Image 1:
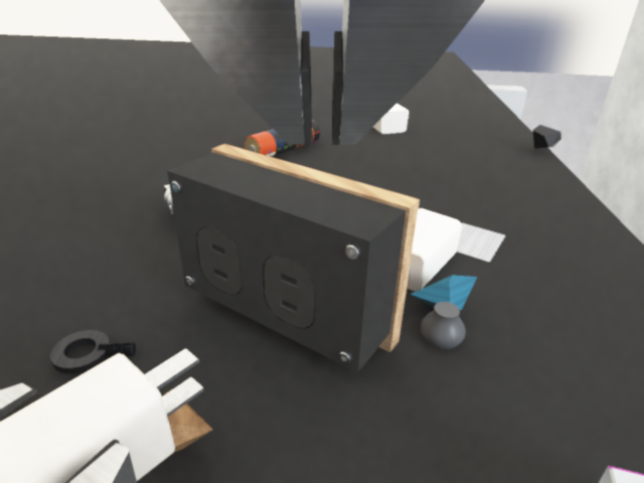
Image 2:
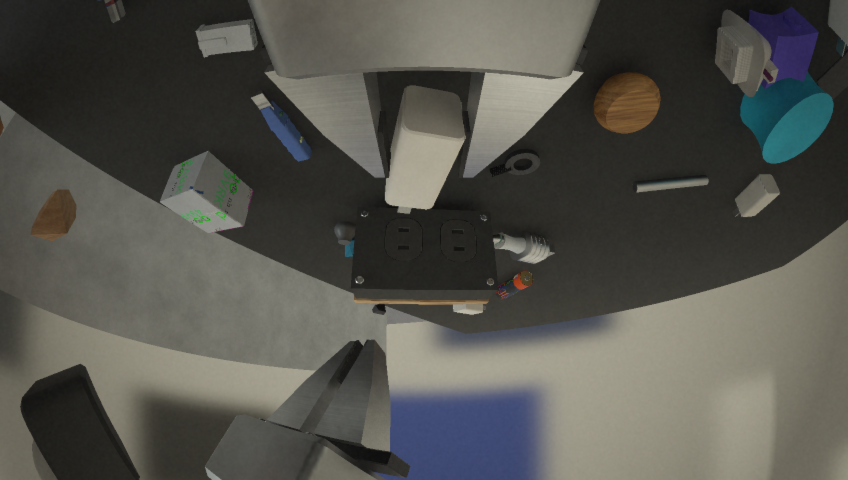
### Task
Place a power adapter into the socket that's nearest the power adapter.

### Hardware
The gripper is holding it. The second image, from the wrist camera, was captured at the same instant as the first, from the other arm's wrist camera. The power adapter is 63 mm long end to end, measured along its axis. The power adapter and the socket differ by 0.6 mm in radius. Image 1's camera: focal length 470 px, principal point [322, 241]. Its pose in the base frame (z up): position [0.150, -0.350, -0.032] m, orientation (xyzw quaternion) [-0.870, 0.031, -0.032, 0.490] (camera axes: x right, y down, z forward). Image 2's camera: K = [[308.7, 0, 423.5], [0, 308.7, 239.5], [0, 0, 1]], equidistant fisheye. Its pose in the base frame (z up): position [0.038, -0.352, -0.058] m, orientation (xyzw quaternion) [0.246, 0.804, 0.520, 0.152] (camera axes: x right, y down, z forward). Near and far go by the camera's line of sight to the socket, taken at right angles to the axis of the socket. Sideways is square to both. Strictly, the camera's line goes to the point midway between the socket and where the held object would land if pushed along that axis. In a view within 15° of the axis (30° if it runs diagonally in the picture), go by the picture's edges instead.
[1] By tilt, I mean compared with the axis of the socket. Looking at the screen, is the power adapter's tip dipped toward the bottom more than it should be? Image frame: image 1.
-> Yes
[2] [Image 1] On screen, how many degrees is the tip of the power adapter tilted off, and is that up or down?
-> 5°, down
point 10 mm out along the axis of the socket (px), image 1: [272, 306]
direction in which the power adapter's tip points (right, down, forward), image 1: [0.67, -0.40, 0.63]
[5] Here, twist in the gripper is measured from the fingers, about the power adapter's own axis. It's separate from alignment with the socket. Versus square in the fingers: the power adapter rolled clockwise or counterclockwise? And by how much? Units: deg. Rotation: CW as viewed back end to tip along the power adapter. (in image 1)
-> 0 degrees
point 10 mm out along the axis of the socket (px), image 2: [404, 231]
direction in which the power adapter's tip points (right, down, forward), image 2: [-0.23, 0.43, 0.87]
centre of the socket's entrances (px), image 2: [403, 238]
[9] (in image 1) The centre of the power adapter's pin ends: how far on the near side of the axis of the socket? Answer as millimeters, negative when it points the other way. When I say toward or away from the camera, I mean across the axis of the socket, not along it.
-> 2
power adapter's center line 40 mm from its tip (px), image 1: [65, 458]
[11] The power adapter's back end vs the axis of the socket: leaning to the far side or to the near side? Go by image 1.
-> far side
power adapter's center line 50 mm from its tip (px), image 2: [425, 134]
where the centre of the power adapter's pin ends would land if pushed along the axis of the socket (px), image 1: [291, 291]
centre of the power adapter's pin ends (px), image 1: [195, 369]
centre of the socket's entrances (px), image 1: [288, 293]
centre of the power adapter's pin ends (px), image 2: [403, 201]
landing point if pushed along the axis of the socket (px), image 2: [401, 240]
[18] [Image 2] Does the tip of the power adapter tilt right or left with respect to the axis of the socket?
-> left
